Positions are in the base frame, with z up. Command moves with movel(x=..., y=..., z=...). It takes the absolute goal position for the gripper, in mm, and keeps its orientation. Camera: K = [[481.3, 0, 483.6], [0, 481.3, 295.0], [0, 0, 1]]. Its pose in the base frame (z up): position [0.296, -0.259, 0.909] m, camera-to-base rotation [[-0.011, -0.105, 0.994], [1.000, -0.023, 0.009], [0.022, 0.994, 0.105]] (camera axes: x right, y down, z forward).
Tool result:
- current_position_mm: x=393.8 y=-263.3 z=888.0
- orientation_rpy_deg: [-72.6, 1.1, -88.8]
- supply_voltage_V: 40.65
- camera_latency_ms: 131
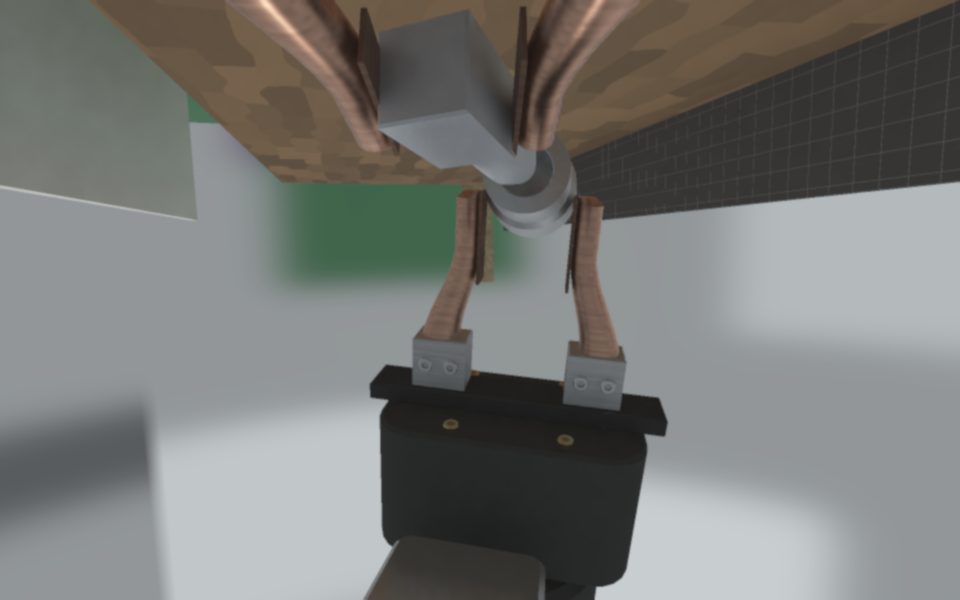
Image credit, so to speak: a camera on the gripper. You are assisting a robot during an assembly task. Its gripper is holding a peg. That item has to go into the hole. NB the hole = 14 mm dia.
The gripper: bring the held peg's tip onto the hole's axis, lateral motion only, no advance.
movel(x=393.5, y=-261.7, z=888.1)
